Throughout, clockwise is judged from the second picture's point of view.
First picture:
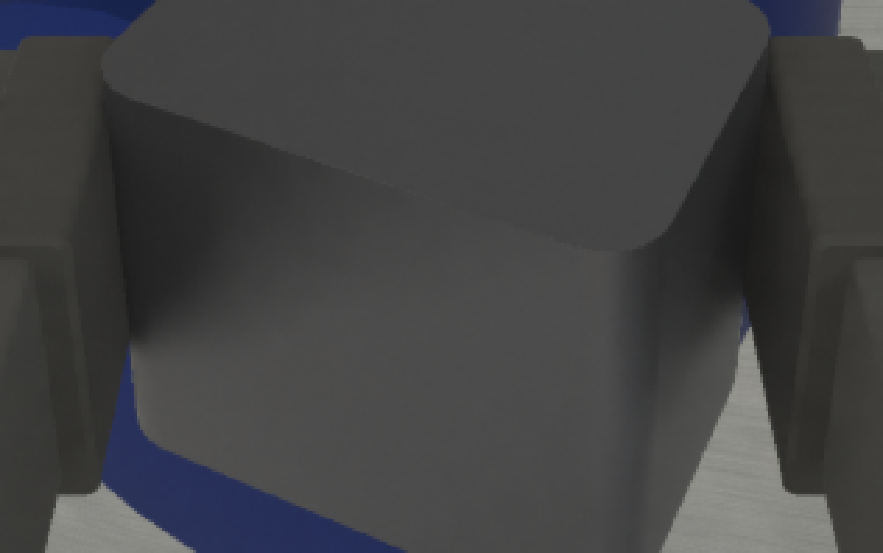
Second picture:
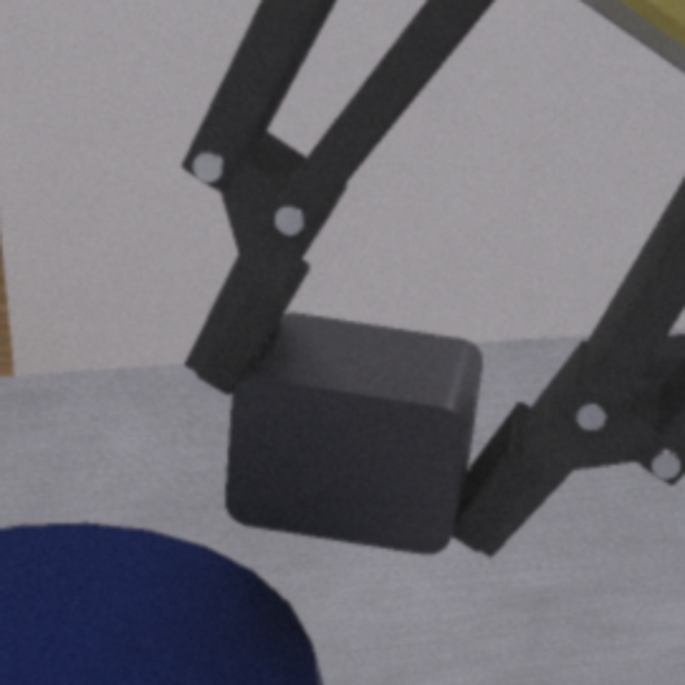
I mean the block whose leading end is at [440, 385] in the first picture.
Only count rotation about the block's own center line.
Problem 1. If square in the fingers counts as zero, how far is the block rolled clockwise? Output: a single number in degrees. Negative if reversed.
-25.9
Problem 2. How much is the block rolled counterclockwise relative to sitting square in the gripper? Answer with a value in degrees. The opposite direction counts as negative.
+25.9
